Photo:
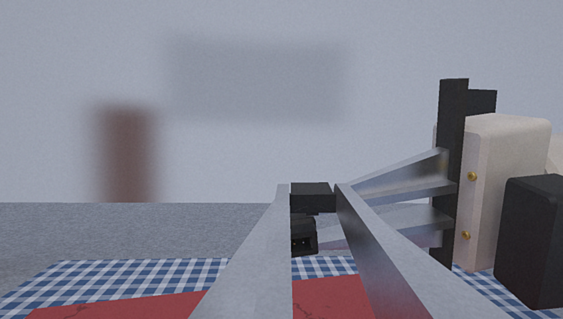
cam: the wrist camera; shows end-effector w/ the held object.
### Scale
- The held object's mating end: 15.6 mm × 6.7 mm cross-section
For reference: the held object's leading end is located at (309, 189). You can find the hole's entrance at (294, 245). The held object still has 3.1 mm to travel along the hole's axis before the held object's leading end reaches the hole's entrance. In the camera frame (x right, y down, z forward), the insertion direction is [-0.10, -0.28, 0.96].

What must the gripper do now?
Swing the held object's rear end 5 deg to the right and 6 deg away from the viewer, pivoting on its leading end. Roll it 5 deg anticlockwise, as seen from its rear end. Move the held object 14.3 mm to the left and 25.3 mm away from the viewer. Then push it straight in.
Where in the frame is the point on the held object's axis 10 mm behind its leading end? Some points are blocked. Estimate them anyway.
(311, 198)
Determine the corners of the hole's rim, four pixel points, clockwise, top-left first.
(276, 241), (311, 236), (312, 249), (278, 255)
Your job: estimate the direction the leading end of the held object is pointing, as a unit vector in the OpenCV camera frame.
[0.02, -0.22, 0.98]
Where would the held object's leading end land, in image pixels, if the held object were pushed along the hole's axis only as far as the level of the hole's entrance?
(307, 187)
